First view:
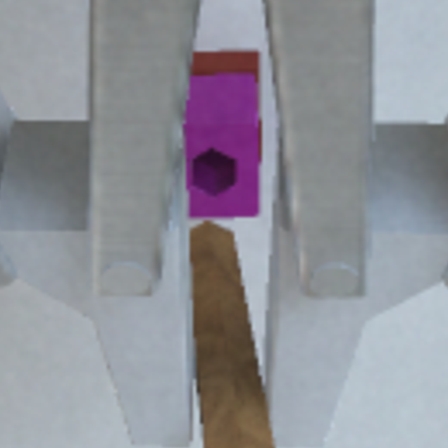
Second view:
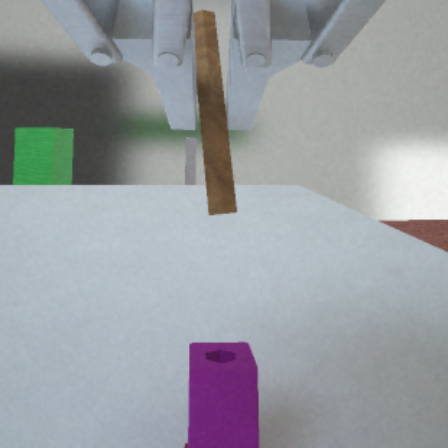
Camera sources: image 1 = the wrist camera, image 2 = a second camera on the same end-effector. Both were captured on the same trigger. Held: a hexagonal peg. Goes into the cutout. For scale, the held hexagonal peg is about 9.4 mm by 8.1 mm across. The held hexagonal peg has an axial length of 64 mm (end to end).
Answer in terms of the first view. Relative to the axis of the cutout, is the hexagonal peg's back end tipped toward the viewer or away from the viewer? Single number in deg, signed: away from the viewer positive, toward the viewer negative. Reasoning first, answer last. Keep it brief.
If it were straight, the hexagonal peg would be seen about 29° from end-on
It's seen about 33° from end-on
Its back end leans 33 - 29 = 4° away from the viewer, so its tip points toward the viewer
=> 4
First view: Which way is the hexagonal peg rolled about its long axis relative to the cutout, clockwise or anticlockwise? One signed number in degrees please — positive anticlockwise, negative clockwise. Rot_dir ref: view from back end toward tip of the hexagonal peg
-3
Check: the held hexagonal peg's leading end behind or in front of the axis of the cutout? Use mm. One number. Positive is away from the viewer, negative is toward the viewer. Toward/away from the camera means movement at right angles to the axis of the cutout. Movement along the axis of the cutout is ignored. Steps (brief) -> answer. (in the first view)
The first view: tip at (207, 245), cutout at (213, 173)
The second view: tip at (222, 213), cutout at (221, 355)
Let g be the gap along the axis, d the offset away from the first view's camera, and s the offset to the right in the first view
s ≈ -0.6 mm
In the first view it looks 11.0 mm out along the axis: 0.42 g + 0.91 d = 11.0
In the second view it looks 34.3 mm out along the axis: 0.94 g + 0.34 d = 34.3
Solving: g = 38.6 mm, d = -5.7 mm
=> -5.7
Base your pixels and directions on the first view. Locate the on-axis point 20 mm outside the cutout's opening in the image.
(211, 222)
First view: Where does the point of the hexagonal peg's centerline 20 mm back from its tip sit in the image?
(219, 323)
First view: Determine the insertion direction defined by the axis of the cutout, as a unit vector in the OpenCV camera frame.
[0.00, -0.62, 0.79]
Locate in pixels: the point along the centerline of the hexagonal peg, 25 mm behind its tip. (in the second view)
(214, 129)
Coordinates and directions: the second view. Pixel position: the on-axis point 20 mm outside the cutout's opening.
(221, 278)
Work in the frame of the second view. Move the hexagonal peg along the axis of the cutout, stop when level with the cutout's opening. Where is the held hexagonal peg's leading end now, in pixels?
(223, 363)
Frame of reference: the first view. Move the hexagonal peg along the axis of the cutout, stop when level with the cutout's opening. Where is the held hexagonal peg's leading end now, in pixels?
(211, 144)
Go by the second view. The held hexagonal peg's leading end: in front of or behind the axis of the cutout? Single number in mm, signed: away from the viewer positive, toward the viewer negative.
-5.9
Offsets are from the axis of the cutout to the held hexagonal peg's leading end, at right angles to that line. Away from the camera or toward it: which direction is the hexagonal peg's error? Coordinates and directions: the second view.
Toward the camera.
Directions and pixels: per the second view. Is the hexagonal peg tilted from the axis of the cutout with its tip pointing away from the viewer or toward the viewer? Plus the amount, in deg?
4° toward
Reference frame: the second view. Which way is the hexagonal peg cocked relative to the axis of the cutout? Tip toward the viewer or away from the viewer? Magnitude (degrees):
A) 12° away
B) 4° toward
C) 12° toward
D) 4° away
B
